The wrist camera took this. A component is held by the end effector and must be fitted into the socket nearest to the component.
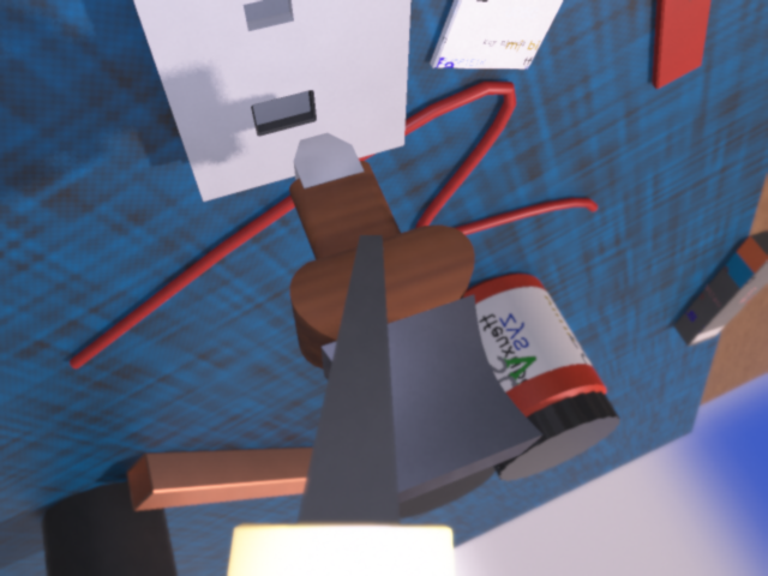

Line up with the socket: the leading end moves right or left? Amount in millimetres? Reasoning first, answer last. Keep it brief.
Leading end at (314, 141), socket at (285, 113)
Gap along the axis ≈ 11.0 mm
Pushed straight in, it lands at (299, 110)
Its miss has a component of 14.6 px right
Scale that way ≈ 4.26 px/mm
Offset = 14.6 / 4.26 = 3.4 mm
Final answer: 3.4 mm left

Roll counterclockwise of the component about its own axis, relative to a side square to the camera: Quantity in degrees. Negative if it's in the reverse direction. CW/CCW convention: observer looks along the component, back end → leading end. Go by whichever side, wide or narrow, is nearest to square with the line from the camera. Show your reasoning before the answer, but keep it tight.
Across its leading end, its midline runs from (300, 145) to (327, 138)
Square to the camera, that would run from (300, 147) to (327, 136)
So it's rolled about 12° clockwise
Final answer: -12

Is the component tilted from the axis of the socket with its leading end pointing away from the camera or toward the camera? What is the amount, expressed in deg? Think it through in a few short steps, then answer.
Leading end at (314, 141)
50 mm back along its center line: (395, 334)
If it were straight, that would be at (396, 320)
The difference has a component of 13.9 px away from the camera
At about 2.28 px/mm, that's 13.9 / 2.28 = 6.1 mm
Its back end leans asin(6.1 / 50) = 7° that way, so its leading end points toward the camera
Final answer: 7 deg toward
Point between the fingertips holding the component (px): (374, 291)
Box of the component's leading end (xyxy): [299, 132, 327, 151]
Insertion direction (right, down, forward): [-0.36, -0.79, 0.50]
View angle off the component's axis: 53 deg
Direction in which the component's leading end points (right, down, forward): [-0.36, -0.85, 0.39]
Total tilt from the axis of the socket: 7 deg
